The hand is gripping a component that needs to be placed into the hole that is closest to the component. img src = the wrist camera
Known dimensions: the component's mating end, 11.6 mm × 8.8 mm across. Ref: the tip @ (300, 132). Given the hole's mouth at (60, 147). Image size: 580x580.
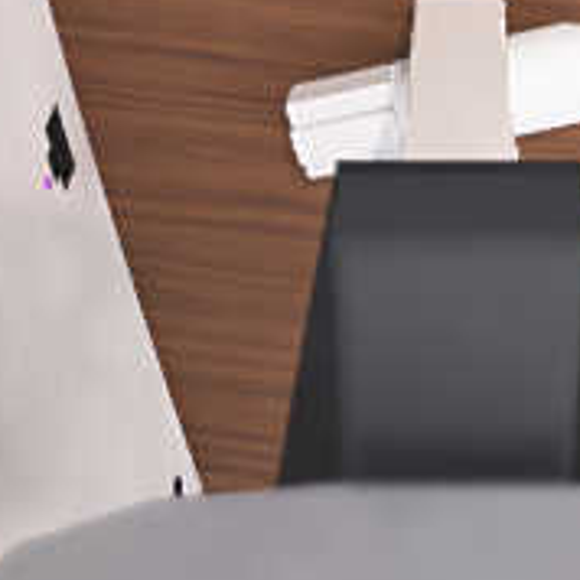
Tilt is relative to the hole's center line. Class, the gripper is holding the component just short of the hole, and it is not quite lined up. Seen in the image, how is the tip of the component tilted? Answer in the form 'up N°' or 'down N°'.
down 7.6°
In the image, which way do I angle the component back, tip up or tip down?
Tip up
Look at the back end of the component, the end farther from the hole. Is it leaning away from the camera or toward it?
Toward it
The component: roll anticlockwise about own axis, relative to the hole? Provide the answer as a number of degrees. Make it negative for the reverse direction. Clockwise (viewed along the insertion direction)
-9.8
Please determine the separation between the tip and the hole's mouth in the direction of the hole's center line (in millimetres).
35.9
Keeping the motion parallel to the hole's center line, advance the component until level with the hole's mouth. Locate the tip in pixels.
(60, 148)
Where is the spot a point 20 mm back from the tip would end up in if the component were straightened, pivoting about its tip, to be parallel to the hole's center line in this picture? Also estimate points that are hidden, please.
(441, 121)
